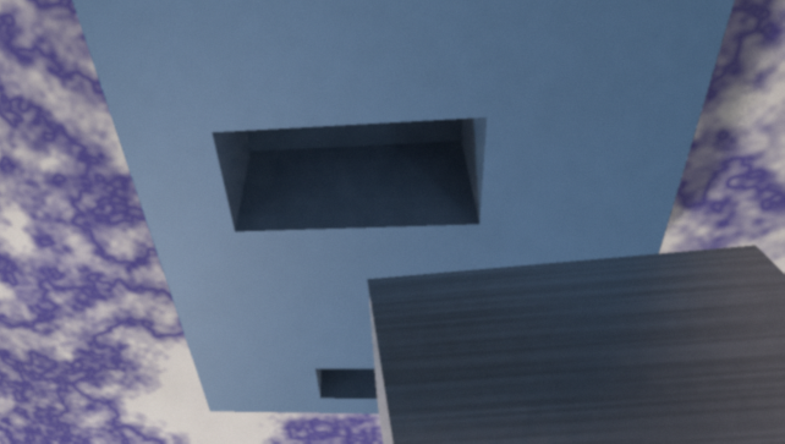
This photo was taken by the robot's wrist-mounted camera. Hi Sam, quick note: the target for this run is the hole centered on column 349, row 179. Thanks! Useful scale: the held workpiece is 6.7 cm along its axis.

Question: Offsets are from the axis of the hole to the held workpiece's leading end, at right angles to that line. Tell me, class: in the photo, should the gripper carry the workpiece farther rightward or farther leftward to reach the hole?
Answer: It should carry it farther leftward.
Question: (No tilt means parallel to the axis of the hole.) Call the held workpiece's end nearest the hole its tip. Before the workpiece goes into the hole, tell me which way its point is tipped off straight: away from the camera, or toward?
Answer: Away
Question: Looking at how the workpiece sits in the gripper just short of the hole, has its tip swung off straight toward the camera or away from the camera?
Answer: Its tip has swung 8.3° away from the camera.
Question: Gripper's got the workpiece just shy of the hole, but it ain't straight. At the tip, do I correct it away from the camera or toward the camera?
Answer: Toward
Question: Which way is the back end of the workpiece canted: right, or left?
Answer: It's canted right.
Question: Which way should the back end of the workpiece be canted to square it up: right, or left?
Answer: It should be canted left.
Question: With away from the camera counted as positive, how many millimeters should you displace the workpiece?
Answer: 3.2 mm
